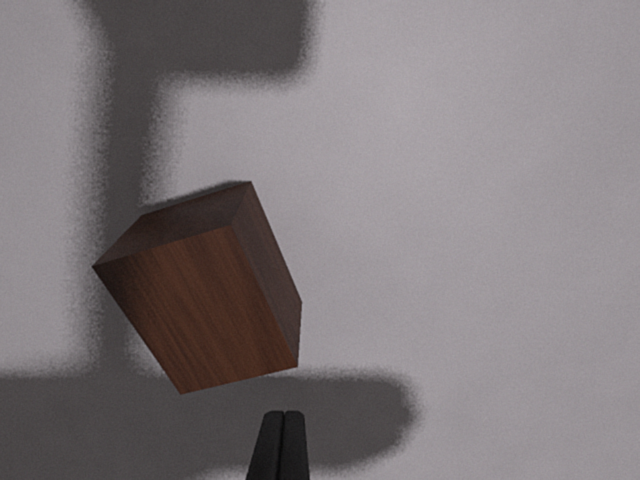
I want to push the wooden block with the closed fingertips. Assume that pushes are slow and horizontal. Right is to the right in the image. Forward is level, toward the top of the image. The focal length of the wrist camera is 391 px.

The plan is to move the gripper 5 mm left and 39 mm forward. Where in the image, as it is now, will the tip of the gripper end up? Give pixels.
[259, 322]

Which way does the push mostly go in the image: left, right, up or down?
up

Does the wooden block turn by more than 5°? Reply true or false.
true
